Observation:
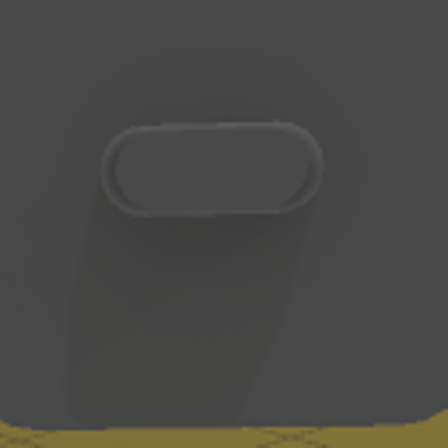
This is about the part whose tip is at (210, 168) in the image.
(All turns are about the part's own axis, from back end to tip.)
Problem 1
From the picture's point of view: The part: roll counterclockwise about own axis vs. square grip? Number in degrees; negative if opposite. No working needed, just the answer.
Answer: -30
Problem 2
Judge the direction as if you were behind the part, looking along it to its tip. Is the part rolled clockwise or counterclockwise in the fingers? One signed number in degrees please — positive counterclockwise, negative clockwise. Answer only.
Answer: 30
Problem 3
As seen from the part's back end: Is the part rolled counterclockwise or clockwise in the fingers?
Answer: counterclockwise
